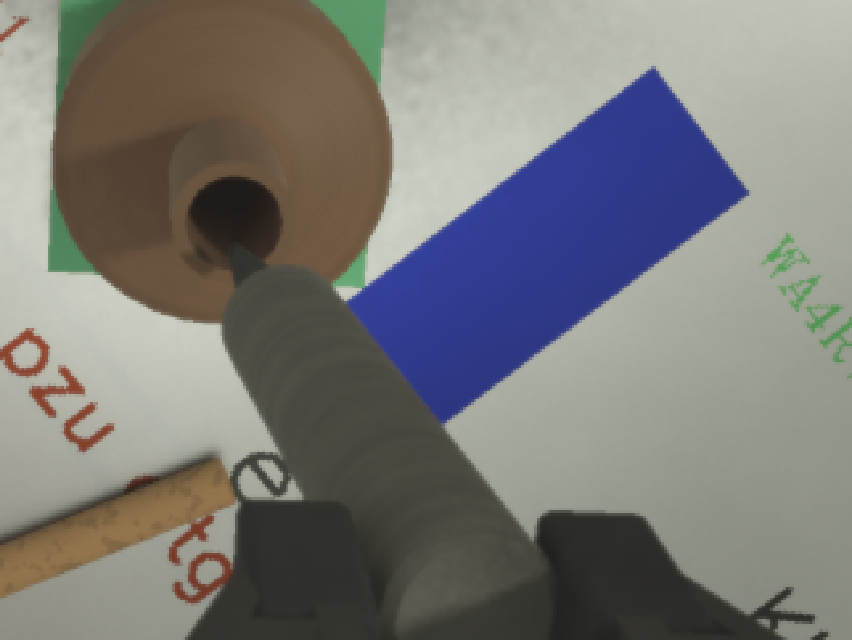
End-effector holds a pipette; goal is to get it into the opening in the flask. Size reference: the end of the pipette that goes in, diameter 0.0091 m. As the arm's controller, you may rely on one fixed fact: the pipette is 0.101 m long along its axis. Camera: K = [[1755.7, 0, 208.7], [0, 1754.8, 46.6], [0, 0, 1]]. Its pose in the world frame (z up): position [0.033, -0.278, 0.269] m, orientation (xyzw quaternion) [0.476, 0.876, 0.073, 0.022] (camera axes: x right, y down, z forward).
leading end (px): [233, 248]
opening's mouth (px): [234, 223]
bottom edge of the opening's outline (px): [234, 270]
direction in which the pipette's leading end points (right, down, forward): [-0.17, -0.17, 0.97]
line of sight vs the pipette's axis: 19.7°
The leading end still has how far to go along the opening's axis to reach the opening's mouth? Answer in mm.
Hard to tell from nearly end-on: about 0 to 9 mm. A look from the side would help.
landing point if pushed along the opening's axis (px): [233, 248]
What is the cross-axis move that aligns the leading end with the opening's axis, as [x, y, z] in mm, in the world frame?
[-2.9, -1.8, 0.0]
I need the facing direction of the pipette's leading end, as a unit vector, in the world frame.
[0.06, -0.13, -0.99]
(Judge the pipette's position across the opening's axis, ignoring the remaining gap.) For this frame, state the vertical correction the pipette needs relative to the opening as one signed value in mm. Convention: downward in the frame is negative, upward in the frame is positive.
+3 mm
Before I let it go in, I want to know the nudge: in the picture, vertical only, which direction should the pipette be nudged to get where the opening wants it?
Up
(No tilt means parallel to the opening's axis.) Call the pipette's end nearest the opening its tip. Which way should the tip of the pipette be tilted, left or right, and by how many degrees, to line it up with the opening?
Right, 8.1 degrees
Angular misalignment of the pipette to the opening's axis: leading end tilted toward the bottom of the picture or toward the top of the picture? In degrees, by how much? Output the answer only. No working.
up, 1.5°
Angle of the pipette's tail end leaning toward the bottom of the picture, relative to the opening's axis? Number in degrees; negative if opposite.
1.5
